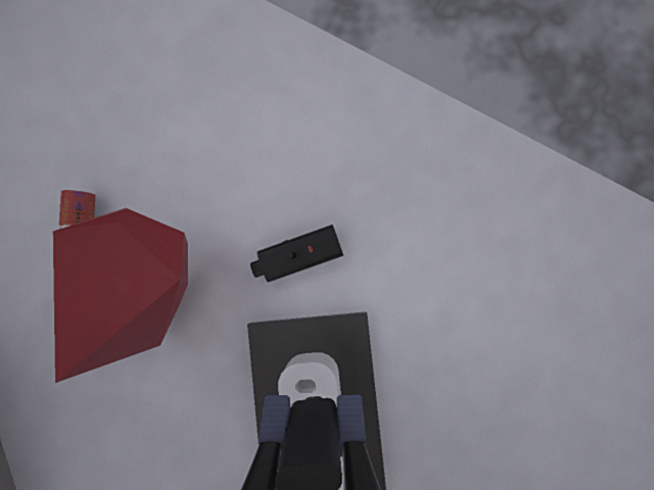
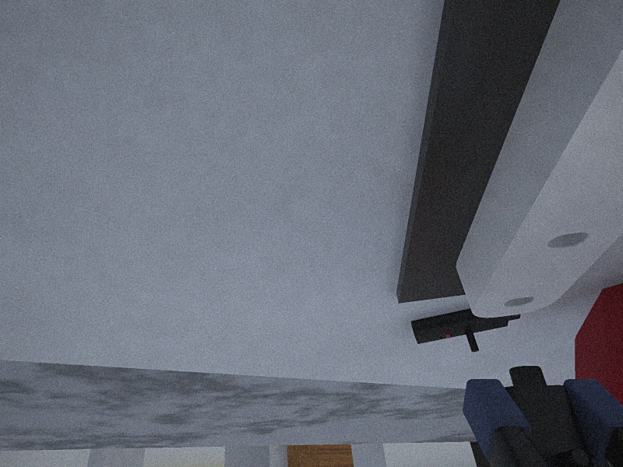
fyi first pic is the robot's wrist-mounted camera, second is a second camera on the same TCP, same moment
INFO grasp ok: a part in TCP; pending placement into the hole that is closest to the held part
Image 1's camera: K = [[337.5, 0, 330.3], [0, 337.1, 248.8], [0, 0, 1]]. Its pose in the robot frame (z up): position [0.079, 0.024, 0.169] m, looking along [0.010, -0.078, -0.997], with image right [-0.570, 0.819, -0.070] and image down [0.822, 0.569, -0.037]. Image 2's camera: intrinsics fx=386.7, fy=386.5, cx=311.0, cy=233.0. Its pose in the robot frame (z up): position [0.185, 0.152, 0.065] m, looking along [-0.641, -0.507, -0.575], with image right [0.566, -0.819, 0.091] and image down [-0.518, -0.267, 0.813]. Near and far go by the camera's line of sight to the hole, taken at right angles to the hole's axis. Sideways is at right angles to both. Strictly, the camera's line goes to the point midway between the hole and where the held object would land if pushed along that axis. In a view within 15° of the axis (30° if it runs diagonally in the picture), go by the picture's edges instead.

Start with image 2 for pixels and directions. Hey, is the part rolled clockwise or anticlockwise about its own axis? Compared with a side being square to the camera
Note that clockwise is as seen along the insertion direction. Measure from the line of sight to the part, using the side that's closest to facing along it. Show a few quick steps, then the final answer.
Across its leading end, its midline runs from (510, 368) to (539, 368)
Square to the camera, that would run from (509, 370) to (540, 366)
So it's rolled about 24° clockwise
Answer: Clockwise
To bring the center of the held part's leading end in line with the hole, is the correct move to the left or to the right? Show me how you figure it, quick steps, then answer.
Leading end at (524, 368), hole at (519, 302)
Gap along the axis ≈ 18.8 mm
Pushed straight in, it lands at (499, 305)
Its miss has a component of 20.1 px to the left
Scale that way ≈ 3.63 px/mm
Offset = 20.1 / 3.63 = 5.5 mm
Answer: Right
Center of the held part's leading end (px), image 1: (314, 402)
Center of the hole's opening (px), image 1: (305, 386)
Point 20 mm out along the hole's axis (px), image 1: (298, 406)
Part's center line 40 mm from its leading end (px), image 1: (309, 467)
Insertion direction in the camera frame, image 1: [0.07, 0.04, 1.00]
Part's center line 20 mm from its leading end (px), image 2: (551, 452)
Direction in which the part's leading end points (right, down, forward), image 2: [0.00, -0.81, 0.58]
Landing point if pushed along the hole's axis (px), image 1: (319, 384)
